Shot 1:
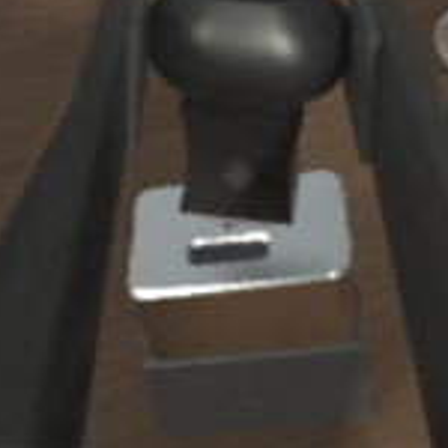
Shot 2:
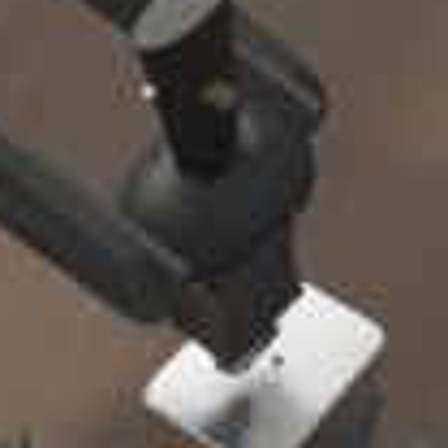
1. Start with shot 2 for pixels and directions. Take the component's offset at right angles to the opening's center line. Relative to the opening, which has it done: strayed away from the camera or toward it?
toward
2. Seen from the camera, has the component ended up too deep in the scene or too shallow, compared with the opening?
Too shallow
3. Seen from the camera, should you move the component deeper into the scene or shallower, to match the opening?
Deeper
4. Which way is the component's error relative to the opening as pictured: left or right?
Left
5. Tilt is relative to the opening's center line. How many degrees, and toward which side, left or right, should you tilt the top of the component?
8 degrees, right
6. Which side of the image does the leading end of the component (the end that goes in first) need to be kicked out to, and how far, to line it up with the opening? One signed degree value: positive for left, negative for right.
8°
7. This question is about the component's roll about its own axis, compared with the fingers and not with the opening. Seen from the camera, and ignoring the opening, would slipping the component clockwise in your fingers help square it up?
No
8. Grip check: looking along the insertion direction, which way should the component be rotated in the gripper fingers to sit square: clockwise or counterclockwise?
Counterclockwise
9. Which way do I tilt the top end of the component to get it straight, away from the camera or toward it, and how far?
Away from the camera, 7 degrees
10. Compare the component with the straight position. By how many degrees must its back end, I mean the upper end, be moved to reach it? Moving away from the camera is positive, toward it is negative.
+7°
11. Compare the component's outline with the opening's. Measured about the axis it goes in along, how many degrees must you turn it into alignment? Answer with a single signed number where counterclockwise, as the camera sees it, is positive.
+7 degrees
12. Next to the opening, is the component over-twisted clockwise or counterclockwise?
clockwise
